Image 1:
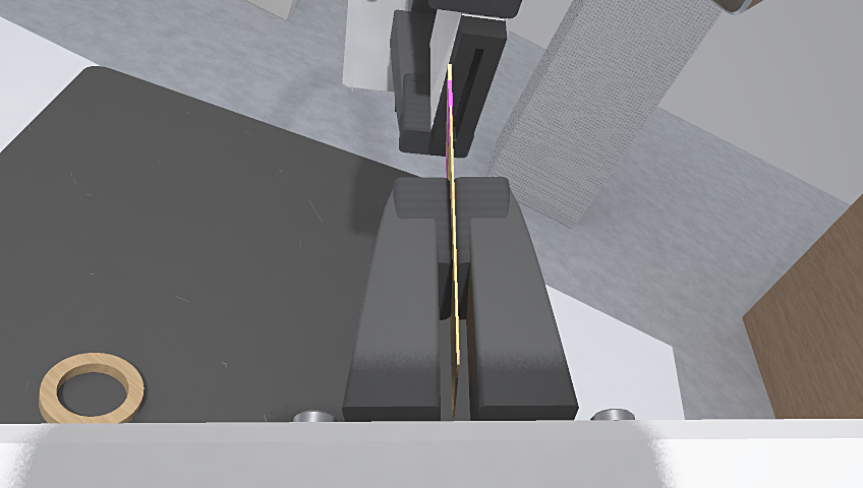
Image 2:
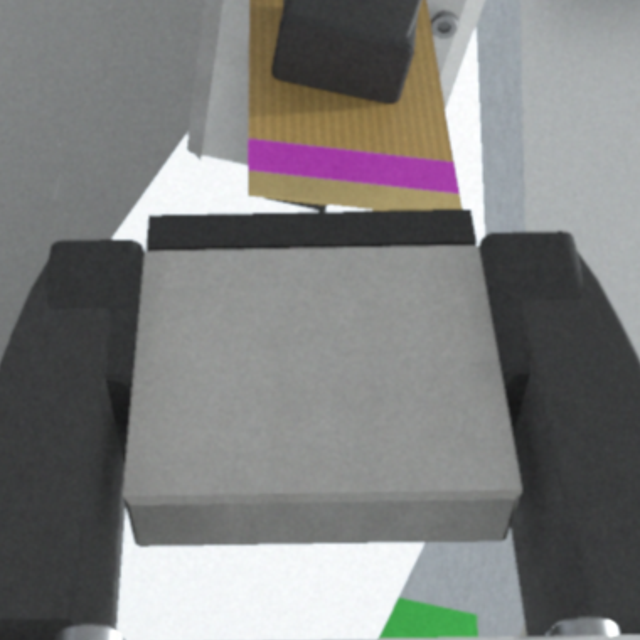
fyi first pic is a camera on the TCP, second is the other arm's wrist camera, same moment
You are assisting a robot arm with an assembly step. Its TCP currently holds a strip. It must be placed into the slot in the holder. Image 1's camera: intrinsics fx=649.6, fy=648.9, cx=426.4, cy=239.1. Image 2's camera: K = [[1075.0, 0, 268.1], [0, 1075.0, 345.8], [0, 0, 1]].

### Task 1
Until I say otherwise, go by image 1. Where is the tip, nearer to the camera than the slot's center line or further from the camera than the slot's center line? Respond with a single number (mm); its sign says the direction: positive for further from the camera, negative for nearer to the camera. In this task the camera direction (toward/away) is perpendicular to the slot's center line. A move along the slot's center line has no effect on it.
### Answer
-7

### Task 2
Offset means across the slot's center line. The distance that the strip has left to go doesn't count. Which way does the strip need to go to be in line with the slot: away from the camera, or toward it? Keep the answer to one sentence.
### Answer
It needs to go away from the camera.

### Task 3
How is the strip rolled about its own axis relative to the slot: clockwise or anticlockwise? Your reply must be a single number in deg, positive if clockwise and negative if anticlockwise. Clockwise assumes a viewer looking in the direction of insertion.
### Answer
-10

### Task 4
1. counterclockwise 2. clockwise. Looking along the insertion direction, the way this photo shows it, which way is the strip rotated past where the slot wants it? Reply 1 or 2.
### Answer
1

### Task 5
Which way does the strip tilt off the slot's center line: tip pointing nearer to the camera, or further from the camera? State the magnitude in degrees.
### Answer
0°

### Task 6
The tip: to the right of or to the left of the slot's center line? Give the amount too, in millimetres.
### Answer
4 mm left

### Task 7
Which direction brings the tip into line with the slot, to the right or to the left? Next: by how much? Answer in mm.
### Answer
4 mm right
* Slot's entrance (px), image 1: [465, 98]
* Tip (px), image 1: [448, 114]
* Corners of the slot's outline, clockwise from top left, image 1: [476, 49], [484, 50], [455, 140], [449, 139]
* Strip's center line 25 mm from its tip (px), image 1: [451, 221]
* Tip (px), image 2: [357, 206]
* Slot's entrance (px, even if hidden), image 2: [309, 240]
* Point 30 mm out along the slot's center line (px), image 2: [302, 74]
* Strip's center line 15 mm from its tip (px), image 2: [350, 126]
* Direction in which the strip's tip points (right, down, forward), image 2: [0.01, 0.78, -0.63]
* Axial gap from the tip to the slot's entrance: 11 mm
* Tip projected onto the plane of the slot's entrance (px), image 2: [362, 270]
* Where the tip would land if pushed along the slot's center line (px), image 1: [447, 75]
